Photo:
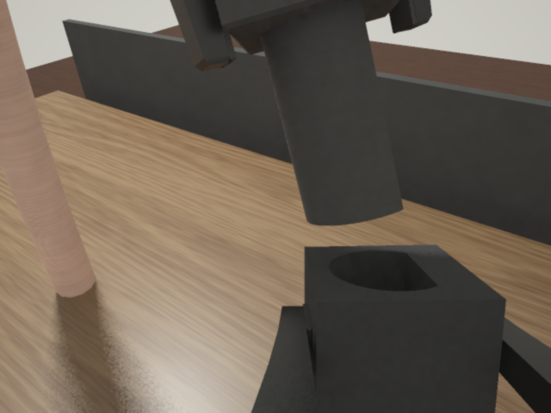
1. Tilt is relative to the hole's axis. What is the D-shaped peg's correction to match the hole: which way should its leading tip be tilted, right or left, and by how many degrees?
Left, 13.2 degrees
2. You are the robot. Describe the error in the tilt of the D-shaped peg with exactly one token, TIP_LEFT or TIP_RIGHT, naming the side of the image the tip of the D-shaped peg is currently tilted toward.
TIP_RIGHT
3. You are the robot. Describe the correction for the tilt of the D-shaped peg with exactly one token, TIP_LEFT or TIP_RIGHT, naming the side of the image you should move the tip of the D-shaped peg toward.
TIP_LEFT
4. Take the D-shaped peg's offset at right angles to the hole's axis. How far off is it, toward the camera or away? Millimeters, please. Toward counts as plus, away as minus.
-4 mm
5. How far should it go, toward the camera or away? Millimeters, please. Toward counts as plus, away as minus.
+4 mm
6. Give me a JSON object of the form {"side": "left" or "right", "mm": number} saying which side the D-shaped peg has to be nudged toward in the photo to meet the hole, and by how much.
{"side": "right", "mm": 8}
